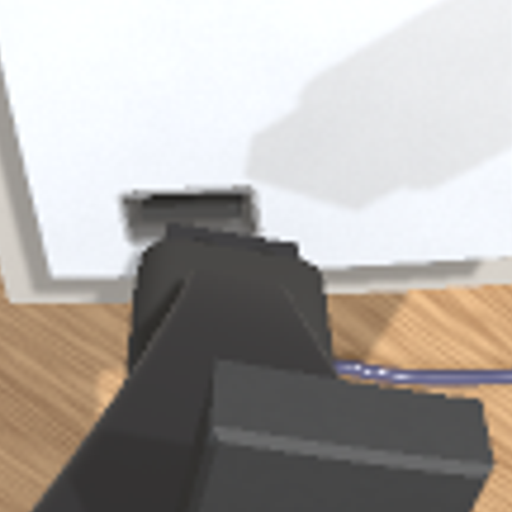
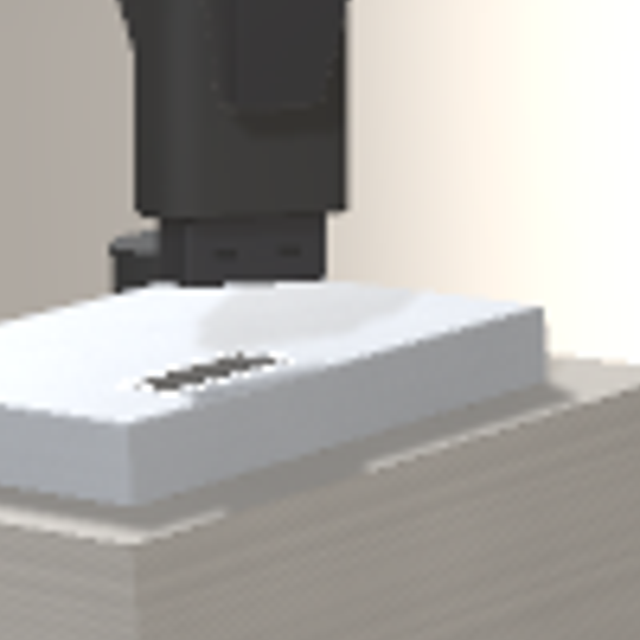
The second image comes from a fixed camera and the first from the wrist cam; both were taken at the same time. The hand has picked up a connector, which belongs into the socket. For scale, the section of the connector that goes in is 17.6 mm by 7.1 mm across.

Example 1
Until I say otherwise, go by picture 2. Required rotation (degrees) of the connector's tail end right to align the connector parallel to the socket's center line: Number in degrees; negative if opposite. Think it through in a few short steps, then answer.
Tip at (242, 281)
10 mm back along its center line: (242, 191)
If it were straight, that would be at (237, 193)
The difference has a component of 5.5 px right
At about 9.05 px/mm, that's 5.5 / 9.05 = 0.6 mm
Its tail end leans asin(0.6 / 10) = 3° that way, so its tip points left
Final answer: -3

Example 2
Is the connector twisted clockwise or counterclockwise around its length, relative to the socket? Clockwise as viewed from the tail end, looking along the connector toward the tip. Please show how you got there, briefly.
Across its tip, its midline runs from (171, 285) to (312, 277)
Matched to the socket, that would run from (186, 288) to (297, 275)
So it's rolled about 18° clockwise
Final answer: Clockwise

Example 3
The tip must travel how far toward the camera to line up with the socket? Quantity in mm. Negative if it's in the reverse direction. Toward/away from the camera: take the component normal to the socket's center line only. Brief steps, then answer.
Picture 2: tip at (242, 281), socket at (206, 372)
Picture 1: tip at (228, 253), socket at (189, 216)
Let g be the gap along the axis, d the offset away from picture 2's camera, and s the offset to the right in picture 2
s ≈ 4.6 mm
In picture 2 it looks 9.8 mm out along the axis: 0.98 g + 0.21 d = 9.8
In picture 1 it looks 3.8 mm out along the axis: 0.57 g - 0.73 d + 0.37 s = 3.8
Solving: g = 9.1 mm, d = 4.2 mm
Final answer: 4.2

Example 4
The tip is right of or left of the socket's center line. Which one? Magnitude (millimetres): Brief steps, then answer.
Tip at (242, 281), socket at (206, 372)
Gap along the axis ≈ 9.1 mm
Pushed straight in, it lands at (247, 361)
Its miss has a component of 41.5 px right
Scale that way ≈ 9.05 px/mm
Offset = 41.5 / 9.05 = 4.6 mm
Final answer: Right, 4.6 mm

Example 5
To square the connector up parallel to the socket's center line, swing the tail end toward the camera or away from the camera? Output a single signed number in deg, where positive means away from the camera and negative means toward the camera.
-5
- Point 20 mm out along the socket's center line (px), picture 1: (170, 305)
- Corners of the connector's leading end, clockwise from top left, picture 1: (167, 220), (299, 242), (287, 285), (158, 264)
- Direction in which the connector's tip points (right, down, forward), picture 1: [-0.03, -0.41, 0.91]
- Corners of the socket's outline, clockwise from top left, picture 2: (124, 384), (238, 353), (287, 359), (173, 391)
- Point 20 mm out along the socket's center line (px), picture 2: (195, 194)
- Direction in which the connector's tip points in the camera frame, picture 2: [0.00, 1.00, 0.07]
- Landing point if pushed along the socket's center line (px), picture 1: (234, 215)
